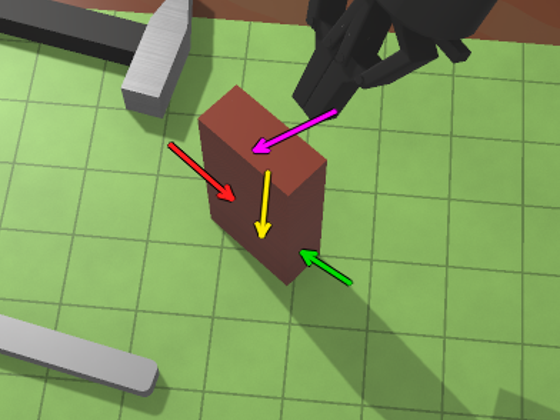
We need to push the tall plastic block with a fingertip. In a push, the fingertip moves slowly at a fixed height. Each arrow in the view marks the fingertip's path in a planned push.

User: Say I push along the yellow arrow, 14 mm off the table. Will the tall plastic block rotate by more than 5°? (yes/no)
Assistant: yes
